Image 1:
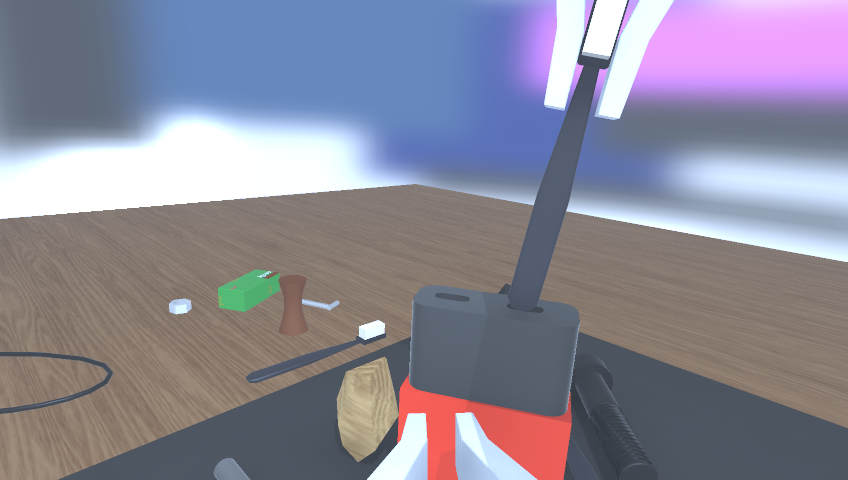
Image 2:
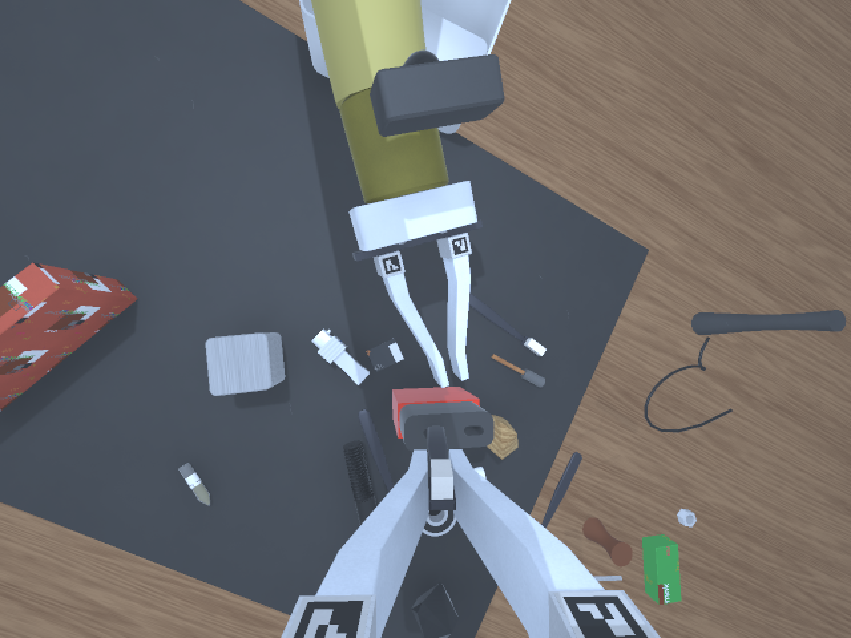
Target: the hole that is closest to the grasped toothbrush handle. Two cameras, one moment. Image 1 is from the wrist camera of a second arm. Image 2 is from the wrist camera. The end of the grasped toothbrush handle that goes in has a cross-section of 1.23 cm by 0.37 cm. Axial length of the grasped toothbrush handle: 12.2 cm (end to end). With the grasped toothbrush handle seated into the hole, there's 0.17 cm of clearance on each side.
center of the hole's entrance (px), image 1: (525, 307)
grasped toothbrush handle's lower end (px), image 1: (519, 309)
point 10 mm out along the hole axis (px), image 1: (527, 285)
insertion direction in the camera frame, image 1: [-0.05, 0.97, 0.25]
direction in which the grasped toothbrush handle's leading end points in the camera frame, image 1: [-0.20, 0.93, 0.30]
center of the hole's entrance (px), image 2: (433, 433)
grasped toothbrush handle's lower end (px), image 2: (435, 427)
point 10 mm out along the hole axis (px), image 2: (435, 437)
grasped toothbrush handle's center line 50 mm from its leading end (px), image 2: (437, 449)
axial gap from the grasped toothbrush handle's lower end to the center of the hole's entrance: 0.7 mm
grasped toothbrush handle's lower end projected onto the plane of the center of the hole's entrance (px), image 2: (435, 427)
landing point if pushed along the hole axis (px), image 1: (519, 310)
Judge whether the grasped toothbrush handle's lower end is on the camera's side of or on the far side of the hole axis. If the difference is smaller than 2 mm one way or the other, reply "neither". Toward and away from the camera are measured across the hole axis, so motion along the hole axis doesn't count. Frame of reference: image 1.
camera's side
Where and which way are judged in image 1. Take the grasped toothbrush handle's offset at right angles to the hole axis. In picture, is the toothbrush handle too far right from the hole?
No
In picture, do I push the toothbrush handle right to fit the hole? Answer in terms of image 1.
Yes
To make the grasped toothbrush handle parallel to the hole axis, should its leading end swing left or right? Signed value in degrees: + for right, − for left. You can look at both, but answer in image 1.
+9
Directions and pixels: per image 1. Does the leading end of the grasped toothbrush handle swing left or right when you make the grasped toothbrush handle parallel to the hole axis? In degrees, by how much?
right, 9°
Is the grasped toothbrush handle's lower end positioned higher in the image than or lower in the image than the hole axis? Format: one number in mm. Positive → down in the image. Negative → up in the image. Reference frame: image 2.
-4.3
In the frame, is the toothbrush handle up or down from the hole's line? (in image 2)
It's up from the line in the frame.
